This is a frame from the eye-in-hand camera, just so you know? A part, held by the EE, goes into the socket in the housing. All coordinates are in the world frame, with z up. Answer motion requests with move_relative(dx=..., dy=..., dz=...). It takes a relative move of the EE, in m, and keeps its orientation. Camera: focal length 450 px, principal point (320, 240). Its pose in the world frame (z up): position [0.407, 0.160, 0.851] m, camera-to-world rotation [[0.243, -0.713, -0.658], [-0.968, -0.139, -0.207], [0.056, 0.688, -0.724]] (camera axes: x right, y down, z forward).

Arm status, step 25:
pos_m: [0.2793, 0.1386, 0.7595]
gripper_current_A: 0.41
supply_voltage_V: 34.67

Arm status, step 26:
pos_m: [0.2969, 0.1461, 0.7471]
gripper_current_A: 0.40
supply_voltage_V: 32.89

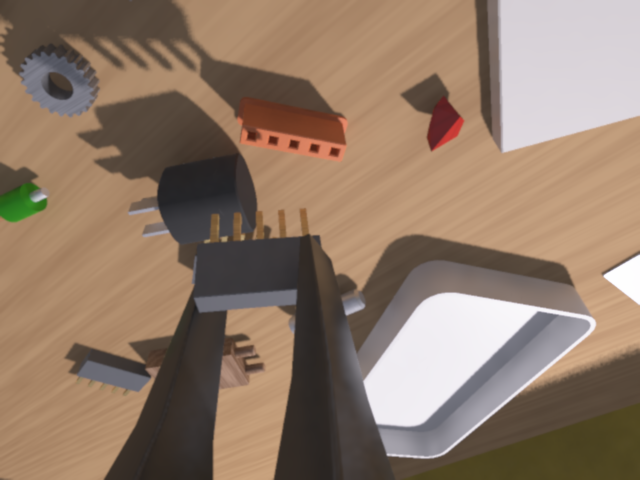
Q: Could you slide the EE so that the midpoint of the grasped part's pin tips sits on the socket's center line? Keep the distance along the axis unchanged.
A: move_relative(dx=0.0185, dy=-0.0092, dz=0.0000)
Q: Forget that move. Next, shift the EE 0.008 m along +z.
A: move_relative(dx=0.0000, dy=0.0000, dz=0.0080)
